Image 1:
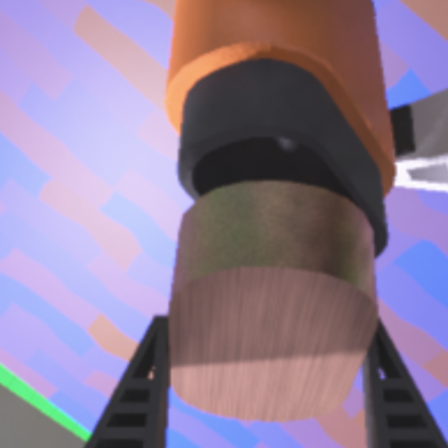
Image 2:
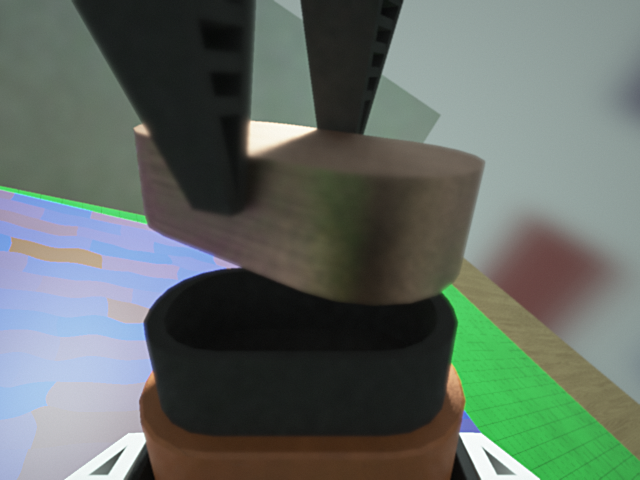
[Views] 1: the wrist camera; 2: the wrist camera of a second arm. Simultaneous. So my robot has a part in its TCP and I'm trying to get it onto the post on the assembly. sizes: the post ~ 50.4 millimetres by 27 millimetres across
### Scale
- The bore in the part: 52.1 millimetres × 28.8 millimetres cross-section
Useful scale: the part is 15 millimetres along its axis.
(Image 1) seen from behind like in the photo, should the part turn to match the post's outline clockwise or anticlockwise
anticlockwise

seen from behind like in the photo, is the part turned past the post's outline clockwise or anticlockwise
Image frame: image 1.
clockwise

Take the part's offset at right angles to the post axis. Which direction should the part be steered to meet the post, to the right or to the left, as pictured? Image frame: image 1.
It should be steered to the right.

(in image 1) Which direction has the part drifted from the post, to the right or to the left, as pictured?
It has drifted to the left.

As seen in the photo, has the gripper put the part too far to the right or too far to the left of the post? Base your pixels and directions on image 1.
It has put it too far to the left.

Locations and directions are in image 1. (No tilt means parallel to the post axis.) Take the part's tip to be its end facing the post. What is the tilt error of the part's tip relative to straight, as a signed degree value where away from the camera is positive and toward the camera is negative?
+3.0°

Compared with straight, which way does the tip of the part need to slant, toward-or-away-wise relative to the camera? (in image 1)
Toward the camera

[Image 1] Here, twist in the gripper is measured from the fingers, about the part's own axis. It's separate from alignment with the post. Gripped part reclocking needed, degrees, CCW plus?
+5.1°

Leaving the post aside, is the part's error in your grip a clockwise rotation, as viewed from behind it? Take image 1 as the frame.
Yes

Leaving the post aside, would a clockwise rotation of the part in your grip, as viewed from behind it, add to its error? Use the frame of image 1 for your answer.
Yes

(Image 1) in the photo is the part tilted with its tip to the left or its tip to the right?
right

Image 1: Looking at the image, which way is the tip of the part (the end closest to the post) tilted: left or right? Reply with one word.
right

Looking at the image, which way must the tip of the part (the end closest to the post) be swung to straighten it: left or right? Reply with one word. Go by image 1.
left

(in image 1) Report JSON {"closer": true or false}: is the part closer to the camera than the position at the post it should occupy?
{"closer": false}
